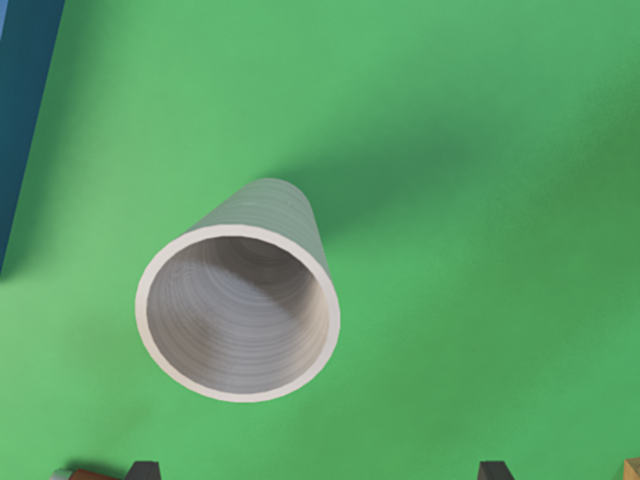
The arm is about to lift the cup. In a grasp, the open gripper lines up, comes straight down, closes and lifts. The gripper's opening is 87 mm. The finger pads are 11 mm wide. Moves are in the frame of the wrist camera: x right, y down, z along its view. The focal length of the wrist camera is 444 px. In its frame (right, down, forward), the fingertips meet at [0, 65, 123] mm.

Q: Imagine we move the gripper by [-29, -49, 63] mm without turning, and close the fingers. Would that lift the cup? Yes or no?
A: Yes

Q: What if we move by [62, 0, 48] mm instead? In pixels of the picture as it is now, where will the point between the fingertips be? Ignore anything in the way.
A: [480, 409]

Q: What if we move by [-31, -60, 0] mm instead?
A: [206, 260]

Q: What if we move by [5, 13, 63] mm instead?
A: [330, 426]

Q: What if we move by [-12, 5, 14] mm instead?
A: [279, 468]

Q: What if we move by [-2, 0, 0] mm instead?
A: [313, 475]

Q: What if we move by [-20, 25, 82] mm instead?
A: [276, 435]
